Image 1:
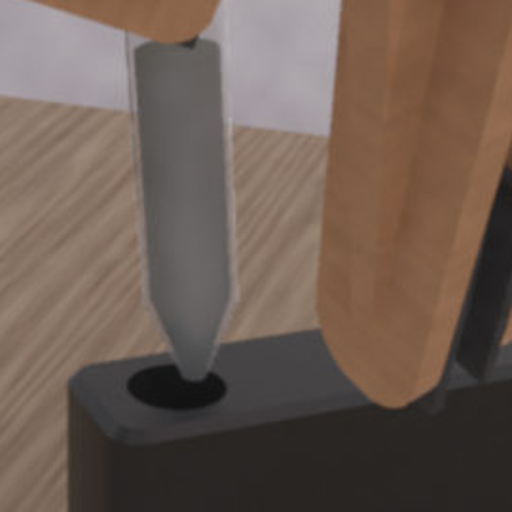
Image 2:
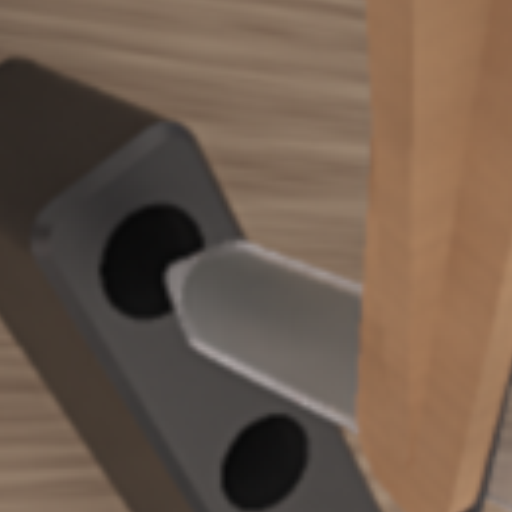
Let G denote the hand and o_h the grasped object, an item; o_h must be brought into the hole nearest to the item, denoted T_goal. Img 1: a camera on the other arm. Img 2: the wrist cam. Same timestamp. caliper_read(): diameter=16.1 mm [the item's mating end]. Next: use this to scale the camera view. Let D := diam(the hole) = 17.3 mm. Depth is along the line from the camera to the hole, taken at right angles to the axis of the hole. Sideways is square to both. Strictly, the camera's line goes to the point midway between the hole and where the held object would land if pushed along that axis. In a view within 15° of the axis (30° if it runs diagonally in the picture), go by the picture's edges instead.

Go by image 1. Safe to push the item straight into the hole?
Not yet. Tilt the item's tail end 5° to the right, pivoting on its tip. Move the item 3.0 mm to the left and 3.8 mm toward the viewer. Then slide it straight in.
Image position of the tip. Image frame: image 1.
(194, 375)
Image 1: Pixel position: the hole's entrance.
(176, 386)
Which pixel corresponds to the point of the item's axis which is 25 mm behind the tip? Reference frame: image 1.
(187, 242)
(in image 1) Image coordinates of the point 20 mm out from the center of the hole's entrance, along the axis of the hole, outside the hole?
(180, 279)
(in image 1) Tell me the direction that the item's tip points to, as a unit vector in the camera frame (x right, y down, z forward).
[0.05, 0.90, 0.44]
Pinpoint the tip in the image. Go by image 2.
(179, 277)
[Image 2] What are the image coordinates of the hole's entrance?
(153, 262)
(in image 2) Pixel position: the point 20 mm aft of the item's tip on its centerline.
(252, 310)
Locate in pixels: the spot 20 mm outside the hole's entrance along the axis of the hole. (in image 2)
(229, 306)
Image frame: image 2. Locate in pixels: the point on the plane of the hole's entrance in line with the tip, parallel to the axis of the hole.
(177, 276)
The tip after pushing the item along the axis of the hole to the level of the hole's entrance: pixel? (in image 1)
(194, 377)
